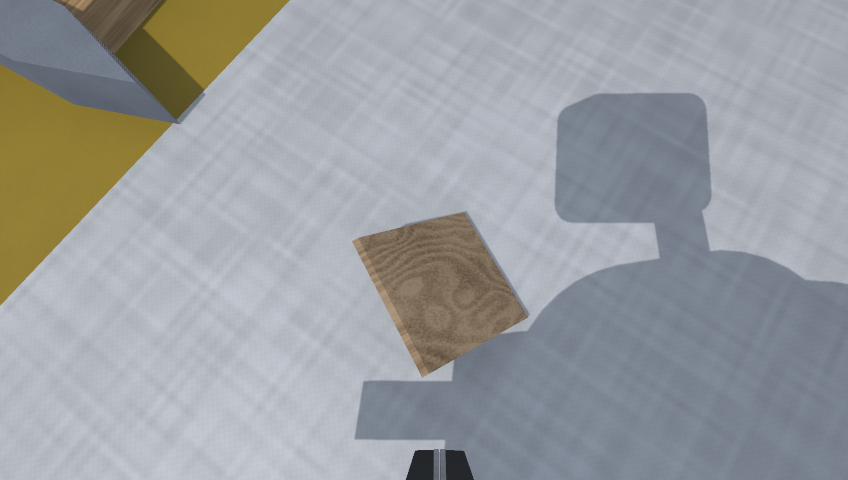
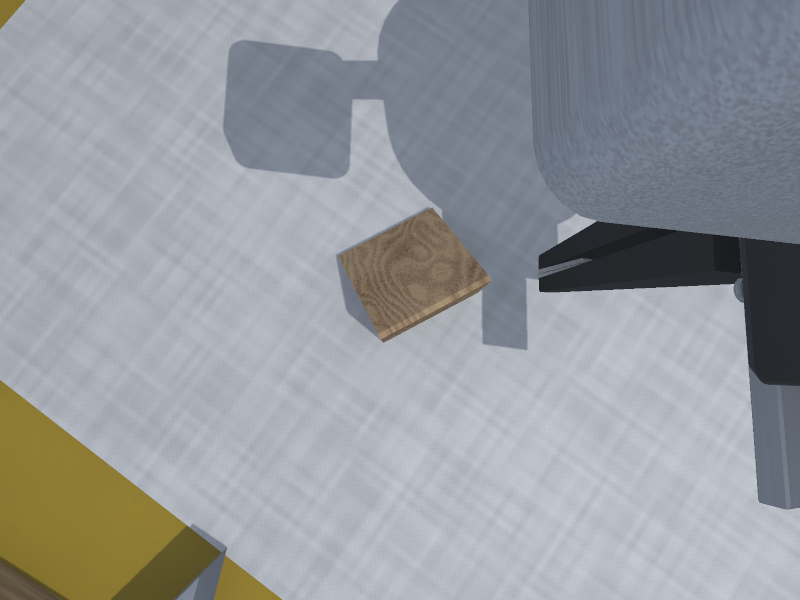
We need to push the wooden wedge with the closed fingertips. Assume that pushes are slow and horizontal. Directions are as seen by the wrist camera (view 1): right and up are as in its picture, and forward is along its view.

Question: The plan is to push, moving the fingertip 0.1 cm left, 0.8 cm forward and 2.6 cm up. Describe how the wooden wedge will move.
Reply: It slides along with almost no turn.

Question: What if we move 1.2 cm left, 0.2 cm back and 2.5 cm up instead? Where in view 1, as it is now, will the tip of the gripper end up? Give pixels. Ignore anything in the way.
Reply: (393, 365)
